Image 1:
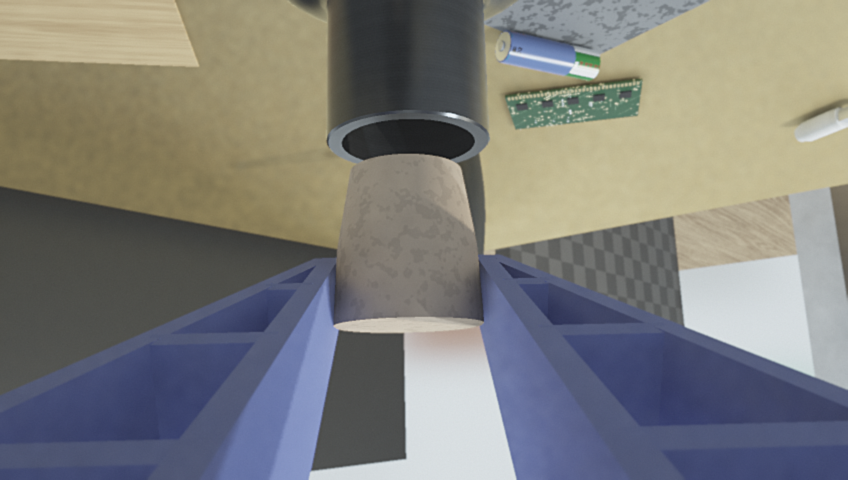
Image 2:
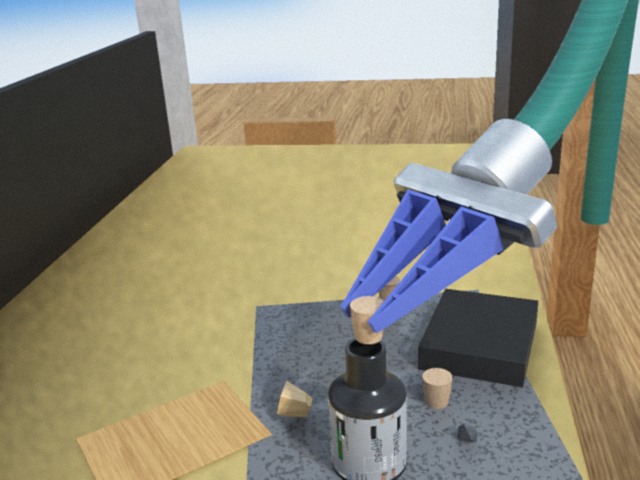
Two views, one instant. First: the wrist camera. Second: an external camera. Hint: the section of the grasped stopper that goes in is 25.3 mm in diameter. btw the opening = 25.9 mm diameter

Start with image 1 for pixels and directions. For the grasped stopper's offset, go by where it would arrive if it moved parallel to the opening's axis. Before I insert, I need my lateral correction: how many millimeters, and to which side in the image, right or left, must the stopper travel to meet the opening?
0.6 mm, right
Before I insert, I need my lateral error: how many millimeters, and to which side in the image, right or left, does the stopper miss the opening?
0.6 mm, left
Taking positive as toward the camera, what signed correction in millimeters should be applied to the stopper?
-4.3 mm
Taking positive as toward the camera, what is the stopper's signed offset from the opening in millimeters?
+4.3 mm
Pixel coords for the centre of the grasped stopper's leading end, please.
[405, 172]
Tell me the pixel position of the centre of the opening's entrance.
[408, 144]
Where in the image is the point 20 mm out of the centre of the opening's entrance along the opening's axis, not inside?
[410, 244]
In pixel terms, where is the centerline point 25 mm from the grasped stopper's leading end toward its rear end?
[408, 306]
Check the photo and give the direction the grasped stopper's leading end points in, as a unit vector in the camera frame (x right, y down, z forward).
[-0.03, -0.98, 0.22]
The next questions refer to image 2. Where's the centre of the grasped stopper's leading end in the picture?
[368, 336]
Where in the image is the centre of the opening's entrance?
[365, 347]
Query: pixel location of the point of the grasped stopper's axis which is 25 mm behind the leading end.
[367, 308]
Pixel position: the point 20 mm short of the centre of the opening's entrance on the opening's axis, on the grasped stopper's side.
[364, 324]
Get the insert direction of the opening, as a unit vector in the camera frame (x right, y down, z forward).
[0.05, 0.91, 0.41]
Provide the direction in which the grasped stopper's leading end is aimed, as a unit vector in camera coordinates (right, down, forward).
[0.05, 0.91, 0.41]
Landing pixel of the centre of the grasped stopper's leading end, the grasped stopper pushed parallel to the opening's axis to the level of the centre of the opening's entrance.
[369, 344]
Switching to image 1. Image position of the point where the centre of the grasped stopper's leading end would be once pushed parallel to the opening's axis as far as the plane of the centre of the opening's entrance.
[405, 136]
